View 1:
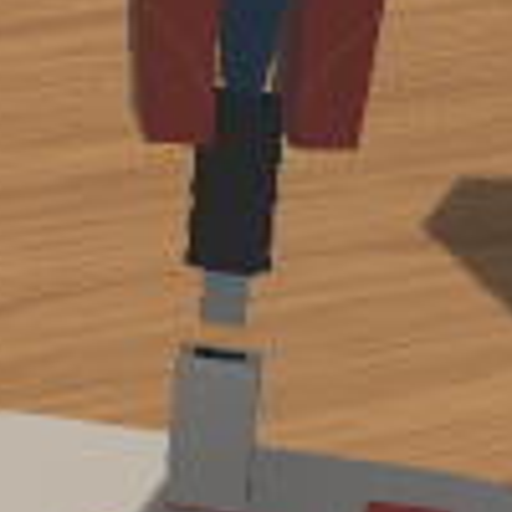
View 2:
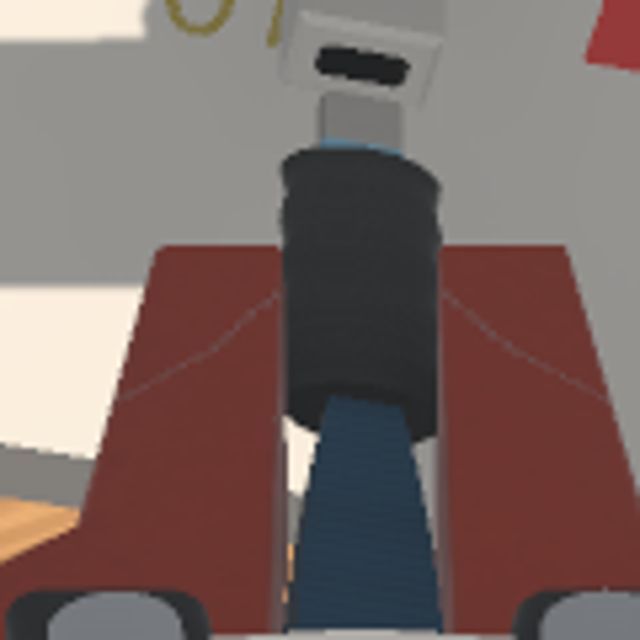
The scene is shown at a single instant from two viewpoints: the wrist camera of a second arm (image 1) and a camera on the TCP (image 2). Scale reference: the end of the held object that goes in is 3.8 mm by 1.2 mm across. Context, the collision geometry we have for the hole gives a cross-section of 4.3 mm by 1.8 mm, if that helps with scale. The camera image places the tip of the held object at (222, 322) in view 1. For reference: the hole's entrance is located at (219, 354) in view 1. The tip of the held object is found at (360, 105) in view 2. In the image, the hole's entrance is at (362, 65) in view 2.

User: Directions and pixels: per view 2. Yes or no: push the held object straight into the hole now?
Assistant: Yes. It's lined up and straight, so slide it straight in.
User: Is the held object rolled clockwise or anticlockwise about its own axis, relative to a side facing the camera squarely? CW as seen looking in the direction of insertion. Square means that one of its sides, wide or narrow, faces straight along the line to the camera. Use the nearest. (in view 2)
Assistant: Clockwise
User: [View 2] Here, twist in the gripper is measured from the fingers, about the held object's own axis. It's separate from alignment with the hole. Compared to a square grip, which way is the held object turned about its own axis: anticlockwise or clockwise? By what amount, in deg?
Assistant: Clockwise, 13°
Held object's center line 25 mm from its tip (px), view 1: (248, 39)
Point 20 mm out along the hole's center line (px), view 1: (240, 131)
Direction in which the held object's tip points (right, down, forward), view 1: [-0.09, 0.94, 0.32]
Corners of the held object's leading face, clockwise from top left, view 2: (322, 87), (404, 102), (398, 123), (316, 108)
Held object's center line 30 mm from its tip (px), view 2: (361, 588)
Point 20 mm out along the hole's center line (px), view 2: (362, 363)
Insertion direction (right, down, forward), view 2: [0.03, -0.72, 0.69]
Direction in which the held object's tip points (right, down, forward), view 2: [0.03, -0.72, 0.69]
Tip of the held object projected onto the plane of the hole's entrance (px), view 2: (360, 65)
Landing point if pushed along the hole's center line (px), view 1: (219, 354)
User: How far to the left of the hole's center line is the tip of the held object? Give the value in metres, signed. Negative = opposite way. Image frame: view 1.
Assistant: 0.000
